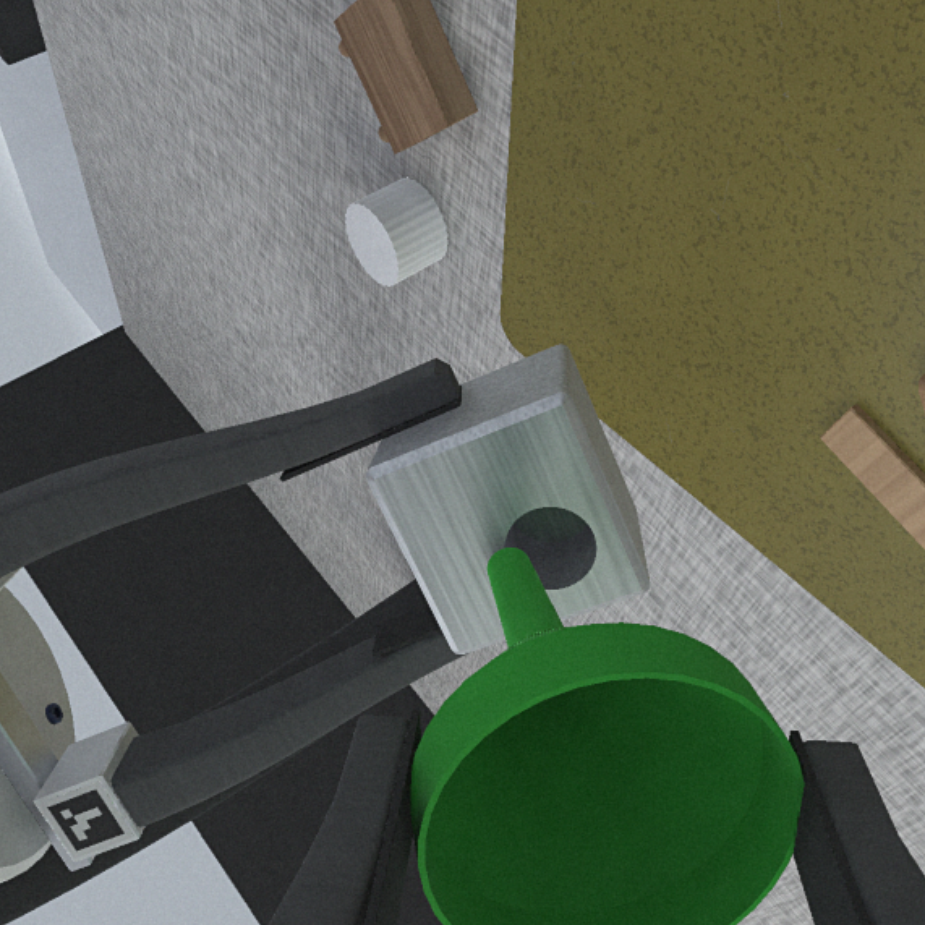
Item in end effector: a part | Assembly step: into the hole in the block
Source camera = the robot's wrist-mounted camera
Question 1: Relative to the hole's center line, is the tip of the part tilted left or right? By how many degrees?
left, 13°

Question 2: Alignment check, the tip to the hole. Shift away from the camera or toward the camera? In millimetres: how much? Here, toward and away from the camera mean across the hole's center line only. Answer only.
toward, 3.2 mm

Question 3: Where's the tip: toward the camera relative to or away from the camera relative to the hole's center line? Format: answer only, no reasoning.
away

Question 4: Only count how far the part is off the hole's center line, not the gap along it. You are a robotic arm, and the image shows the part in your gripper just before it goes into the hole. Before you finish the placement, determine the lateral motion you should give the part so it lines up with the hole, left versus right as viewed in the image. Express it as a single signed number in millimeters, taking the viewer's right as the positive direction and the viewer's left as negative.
+6.9 mm

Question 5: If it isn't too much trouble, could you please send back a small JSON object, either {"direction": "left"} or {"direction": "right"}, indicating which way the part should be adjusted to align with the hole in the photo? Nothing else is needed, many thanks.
{"direction": "right"}

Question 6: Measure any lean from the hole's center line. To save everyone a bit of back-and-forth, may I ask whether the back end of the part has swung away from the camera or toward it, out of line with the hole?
Away

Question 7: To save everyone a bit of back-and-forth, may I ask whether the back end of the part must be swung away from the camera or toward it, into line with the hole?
Toward

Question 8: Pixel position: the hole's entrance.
(550, 548)

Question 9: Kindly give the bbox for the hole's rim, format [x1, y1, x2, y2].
[504, 506, 596, 589]

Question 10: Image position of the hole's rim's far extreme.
(548, 589)

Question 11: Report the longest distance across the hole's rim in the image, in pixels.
92 px

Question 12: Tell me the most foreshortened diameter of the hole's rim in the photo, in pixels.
82 px

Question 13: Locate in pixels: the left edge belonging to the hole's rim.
(504, 546)

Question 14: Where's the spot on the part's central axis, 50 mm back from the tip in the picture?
(581, 754)

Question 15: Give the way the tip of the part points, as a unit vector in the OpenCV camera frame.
[-0.11, -0.41, 0.91]

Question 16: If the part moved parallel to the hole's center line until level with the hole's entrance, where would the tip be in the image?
(509, 563)

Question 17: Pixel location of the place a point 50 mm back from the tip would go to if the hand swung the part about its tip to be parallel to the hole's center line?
(493, 740)
